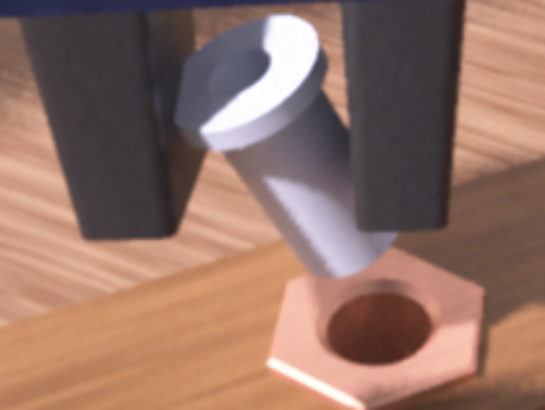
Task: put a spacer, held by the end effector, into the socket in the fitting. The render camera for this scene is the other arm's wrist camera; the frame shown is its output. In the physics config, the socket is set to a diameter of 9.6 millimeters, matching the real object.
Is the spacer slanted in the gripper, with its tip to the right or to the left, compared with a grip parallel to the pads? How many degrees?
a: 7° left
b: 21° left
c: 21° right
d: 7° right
c
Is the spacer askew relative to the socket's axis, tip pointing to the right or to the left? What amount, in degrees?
Right, 21°
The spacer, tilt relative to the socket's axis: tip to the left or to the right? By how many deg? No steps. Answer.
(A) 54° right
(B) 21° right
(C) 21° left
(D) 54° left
B
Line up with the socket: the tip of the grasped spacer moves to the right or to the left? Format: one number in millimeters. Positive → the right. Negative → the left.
2
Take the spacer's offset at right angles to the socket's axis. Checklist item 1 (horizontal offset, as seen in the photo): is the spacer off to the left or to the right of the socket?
Left
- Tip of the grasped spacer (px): (349, 236)
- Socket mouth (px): (378, 321)
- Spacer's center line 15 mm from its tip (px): (266, 111)
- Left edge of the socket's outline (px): (325, 327)
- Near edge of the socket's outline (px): (382, 359)
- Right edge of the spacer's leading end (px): (400, 216)
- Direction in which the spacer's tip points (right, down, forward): [0.29, 0.64, 0.71]
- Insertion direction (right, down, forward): [-0.05, 0.74, 0.67]
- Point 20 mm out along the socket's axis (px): (362, 148)
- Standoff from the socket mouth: 11 mm
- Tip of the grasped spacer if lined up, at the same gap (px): (370, 234)
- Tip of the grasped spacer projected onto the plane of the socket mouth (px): (359, 322)
